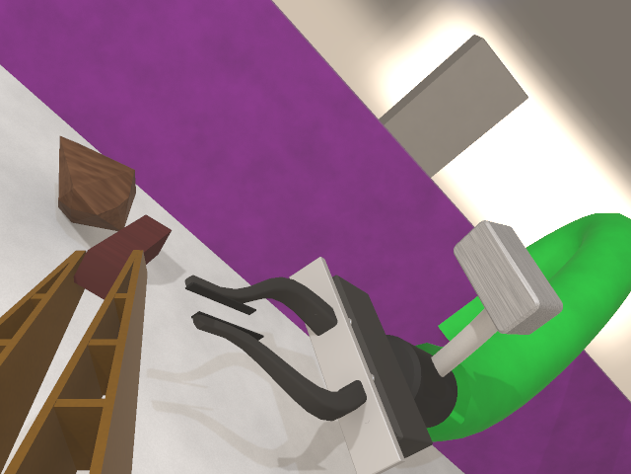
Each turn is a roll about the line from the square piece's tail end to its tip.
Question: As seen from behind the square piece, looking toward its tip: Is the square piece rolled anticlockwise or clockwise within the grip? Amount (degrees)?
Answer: clockwise, 32°
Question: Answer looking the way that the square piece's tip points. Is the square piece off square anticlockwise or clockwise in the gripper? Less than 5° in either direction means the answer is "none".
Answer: clockwise
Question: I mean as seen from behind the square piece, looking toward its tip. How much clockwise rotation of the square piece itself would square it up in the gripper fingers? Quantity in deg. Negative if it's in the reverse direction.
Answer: -32
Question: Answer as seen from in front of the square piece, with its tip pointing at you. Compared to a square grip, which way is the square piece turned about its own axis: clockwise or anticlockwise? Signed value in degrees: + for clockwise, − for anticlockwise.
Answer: -32
